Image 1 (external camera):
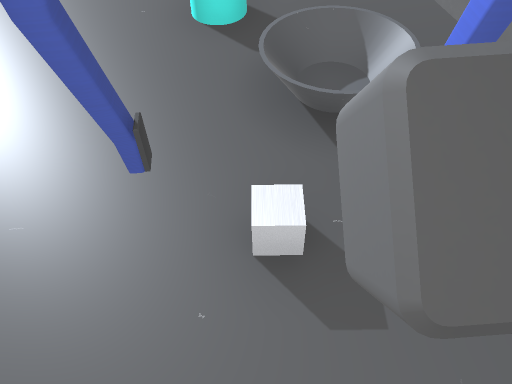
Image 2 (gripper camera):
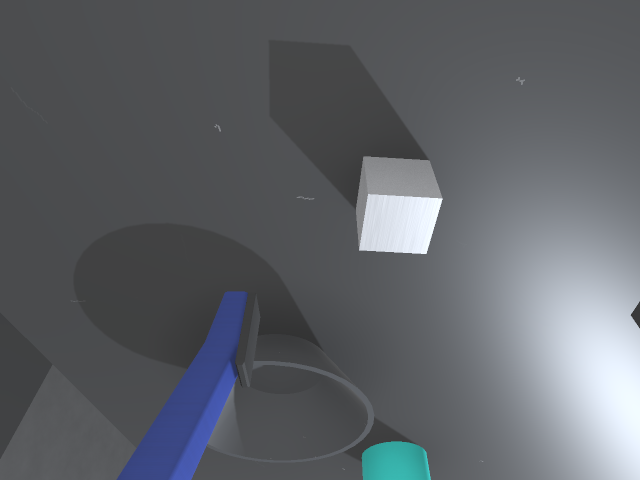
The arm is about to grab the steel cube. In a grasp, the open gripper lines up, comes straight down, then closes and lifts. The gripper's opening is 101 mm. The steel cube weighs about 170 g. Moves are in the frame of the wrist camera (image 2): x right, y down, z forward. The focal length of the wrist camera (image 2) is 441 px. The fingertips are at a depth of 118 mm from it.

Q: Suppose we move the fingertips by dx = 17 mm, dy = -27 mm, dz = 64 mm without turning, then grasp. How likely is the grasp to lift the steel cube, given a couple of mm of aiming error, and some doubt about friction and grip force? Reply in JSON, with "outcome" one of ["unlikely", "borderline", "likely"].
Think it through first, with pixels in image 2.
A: Open fingertips: [320, 218] and [566, 215]
Their height above the table: 18 mm
Way in: clear.
The fingers overlap it by 10 mm from their tips.
Width at the pads: 28 mm
Once gripped, the pads press on it head-on.
Weight: about 170 g
Center of mass: [394, 204], 3 mm horizontally from the middle of where it's gripped
The pads can hold that.
Answer: {"outcome": "likely"}
